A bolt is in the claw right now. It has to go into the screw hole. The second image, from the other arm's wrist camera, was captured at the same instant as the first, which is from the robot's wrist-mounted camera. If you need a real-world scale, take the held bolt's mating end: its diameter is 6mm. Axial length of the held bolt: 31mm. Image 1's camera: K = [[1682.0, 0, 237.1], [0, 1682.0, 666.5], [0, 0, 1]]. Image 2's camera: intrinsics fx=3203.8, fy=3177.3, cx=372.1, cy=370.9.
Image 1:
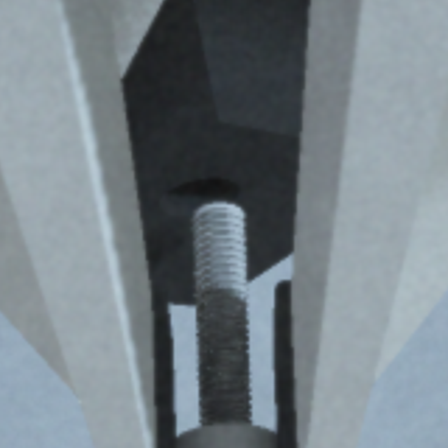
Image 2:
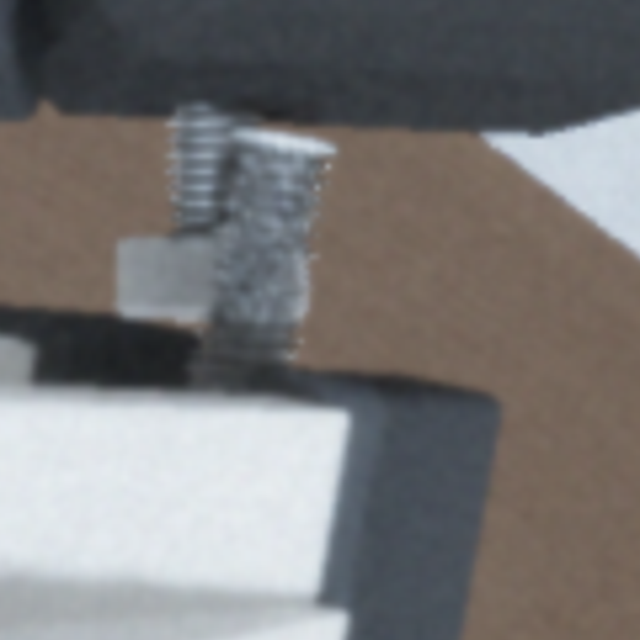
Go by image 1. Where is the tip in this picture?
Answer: [218, 214]
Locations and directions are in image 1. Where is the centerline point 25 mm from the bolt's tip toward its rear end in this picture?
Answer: [226, 429]
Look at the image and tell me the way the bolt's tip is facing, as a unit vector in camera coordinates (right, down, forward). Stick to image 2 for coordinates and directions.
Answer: [0.18, -0.98, -0.06]
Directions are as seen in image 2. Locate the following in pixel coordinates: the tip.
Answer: [284, 136]
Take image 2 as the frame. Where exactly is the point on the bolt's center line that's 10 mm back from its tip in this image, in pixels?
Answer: [252, 317]
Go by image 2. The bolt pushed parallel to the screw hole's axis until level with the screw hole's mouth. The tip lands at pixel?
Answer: [285, 87]
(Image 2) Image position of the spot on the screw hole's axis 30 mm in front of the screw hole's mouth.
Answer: [249, 636]
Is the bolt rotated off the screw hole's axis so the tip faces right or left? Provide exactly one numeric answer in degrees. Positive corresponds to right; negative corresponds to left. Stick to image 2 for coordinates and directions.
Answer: +8
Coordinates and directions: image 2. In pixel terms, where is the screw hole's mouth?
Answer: [267, 88]
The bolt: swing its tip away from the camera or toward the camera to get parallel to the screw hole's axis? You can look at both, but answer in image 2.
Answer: Away
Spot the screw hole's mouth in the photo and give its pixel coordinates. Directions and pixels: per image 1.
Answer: [199, 197]
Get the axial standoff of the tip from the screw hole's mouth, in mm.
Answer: 2.7 mm
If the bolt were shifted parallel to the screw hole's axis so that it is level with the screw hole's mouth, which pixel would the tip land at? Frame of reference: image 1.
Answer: [213, 191]
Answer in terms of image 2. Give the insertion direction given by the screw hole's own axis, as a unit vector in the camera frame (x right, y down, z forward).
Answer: [0.03, -1.00, 0.00]
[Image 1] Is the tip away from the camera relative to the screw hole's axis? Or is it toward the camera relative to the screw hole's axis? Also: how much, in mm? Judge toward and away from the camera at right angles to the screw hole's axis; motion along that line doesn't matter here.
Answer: Toward, 0.7 mm
